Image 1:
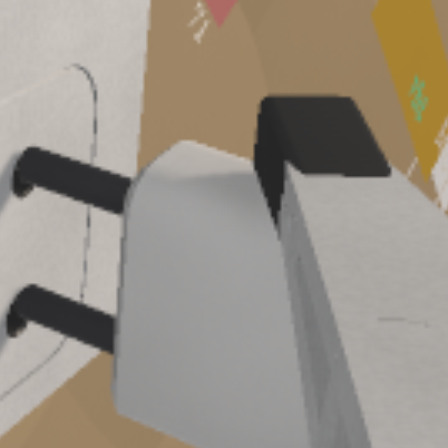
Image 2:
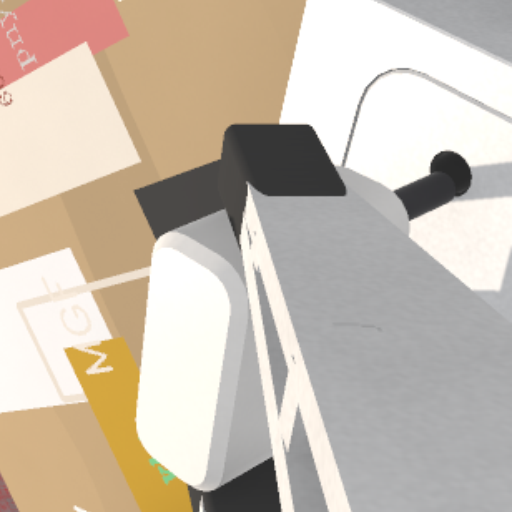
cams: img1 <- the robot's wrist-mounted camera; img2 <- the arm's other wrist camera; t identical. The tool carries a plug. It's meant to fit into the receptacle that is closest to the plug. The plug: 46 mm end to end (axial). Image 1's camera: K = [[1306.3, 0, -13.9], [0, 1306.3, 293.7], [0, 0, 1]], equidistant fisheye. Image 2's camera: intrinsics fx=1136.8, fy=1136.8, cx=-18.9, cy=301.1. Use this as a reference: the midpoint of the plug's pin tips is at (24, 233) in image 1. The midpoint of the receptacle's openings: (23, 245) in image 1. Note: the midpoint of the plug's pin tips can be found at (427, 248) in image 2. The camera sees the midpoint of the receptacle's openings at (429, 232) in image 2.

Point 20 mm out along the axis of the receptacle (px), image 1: (171, 294)
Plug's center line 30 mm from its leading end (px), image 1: (251, 318)
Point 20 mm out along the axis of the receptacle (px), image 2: (327, 281)
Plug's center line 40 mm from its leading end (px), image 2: (218, 351)
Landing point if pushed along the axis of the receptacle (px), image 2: (429, 247)
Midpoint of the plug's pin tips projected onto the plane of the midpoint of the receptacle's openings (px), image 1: (21, 232)
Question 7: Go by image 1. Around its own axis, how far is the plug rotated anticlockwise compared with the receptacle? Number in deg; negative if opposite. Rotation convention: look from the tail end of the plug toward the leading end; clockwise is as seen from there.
5
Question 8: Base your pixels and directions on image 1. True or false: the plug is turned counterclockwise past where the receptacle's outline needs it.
True
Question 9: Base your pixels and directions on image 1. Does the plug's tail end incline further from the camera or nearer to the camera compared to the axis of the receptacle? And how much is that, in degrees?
Nearer, 1 deg
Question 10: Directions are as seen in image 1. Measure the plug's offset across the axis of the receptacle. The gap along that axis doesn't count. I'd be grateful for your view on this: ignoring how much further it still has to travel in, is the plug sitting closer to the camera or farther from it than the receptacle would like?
closer
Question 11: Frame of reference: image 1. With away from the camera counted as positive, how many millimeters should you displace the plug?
2 mm
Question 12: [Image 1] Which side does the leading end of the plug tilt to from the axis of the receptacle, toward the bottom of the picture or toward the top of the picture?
Up
